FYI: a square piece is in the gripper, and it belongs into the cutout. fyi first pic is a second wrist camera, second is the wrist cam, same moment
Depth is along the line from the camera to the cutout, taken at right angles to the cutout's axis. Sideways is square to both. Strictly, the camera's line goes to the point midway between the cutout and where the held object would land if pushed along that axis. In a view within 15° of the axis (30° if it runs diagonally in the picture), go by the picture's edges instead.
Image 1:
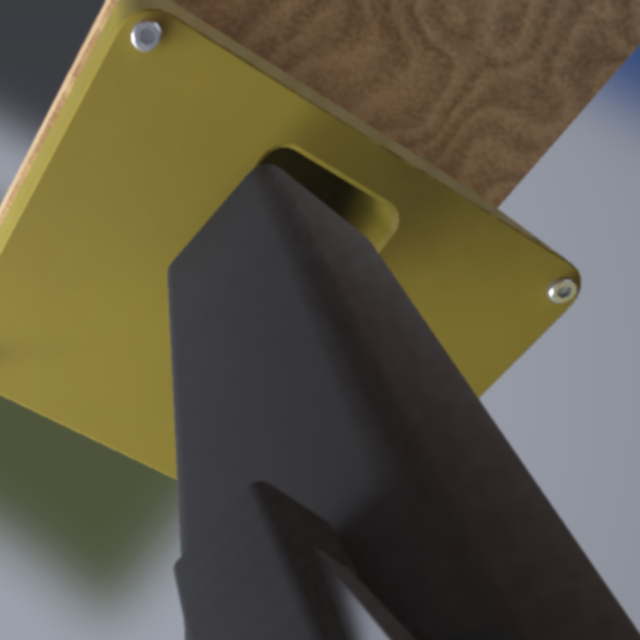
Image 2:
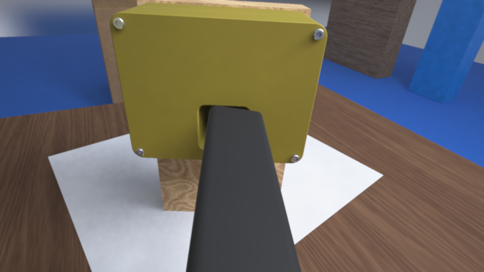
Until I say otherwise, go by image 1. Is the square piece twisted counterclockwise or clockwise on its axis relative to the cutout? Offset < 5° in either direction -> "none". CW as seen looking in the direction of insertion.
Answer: clockwise

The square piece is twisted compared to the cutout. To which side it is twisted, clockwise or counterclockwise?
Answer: Clockwise

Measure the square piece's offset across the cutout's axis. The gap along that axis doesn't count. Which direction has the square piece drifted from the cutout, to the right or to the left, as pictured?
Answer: It has drifted to the left.

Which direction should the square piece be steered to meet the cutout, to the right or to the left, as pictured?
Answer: It should be steered to the right.

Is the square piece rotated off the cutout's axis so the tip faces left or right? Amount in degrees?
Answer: right, 2°

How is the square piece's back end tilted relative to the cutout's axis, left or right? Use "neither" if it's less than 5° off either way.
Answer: neither
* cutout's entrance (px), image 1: [294, 243]
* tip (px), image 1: [268, 264]
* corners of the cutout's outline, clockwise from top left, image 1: [278, 140], [403, 216], [308, 333], [190, 269]
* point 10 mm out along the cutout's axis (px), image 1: [304, 260]
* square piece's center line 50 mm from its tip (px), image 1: [311, 388]
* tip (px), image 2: [232, 132]
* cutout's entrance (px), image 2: [223, 129]
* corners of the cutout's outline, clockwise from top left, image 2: [198, 105], [250, 108], [247, 151], [199, 149]
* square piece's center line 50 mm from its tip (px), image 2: [234, 184]
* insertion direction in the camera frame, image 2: [-0.01, -0.51, 0.86]
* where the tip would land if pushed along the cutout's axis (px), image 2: [233, 124]
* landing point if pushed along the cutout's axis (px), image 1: [260, 246]
